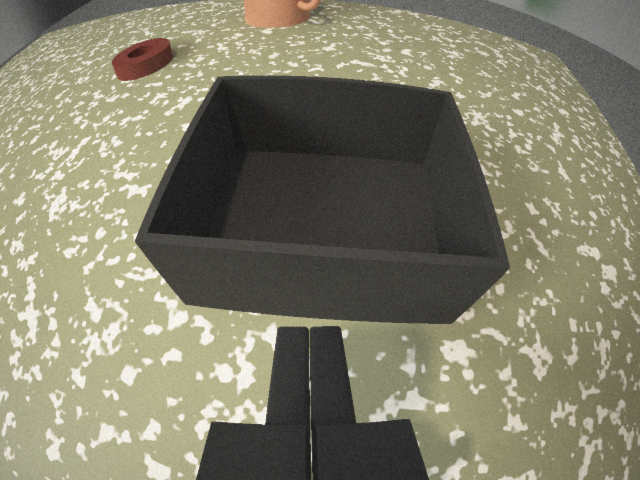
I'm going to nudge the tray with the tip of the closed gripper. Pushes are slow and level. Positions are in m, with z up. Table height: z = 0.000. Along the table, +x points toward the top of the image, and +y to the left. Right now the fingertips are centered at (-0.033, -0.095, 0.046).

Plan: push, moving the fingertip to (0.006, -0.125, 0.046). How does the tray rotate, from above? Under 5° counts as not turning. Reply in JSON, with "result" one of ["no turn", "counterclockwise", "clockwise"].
{"result": "counterclockwise"}

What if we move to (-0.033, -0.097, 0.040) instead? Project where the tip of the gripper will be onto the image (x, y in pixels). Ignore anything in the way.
(314, 351)

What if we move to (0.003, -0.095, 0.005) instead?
(310, 294)
